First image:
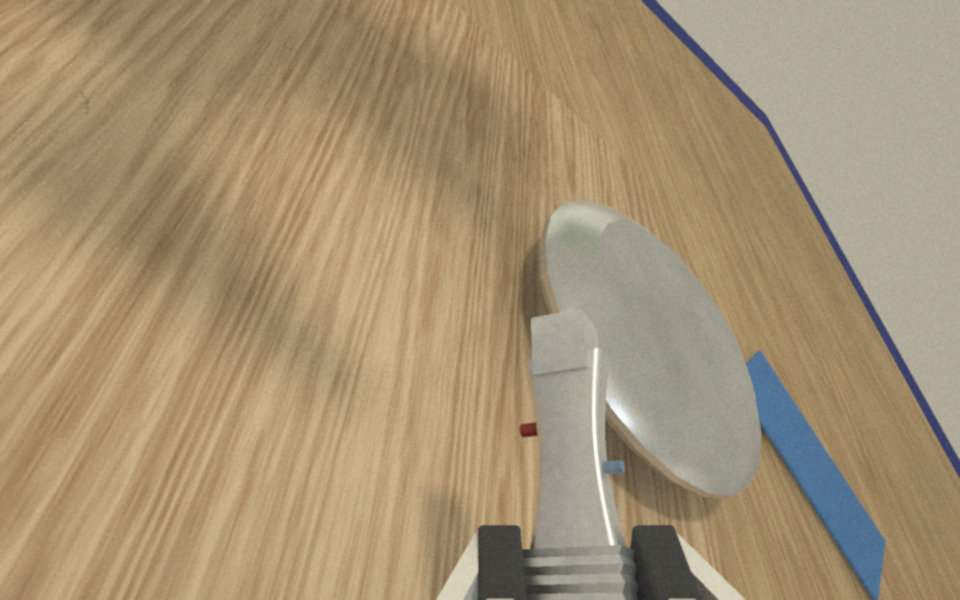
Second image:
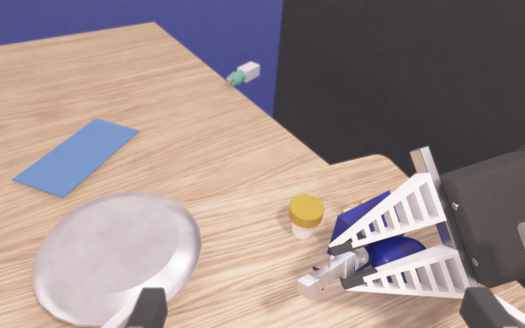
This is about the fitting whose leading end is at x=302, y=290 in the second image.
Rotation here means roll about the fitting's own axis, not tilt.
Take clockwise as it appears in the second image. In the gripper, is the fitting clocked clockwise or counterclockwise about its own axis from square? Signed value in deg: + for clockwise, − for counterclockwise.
24
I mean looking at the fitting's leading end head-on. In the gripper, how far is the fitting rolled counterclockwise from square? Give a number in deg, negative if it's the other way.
-24
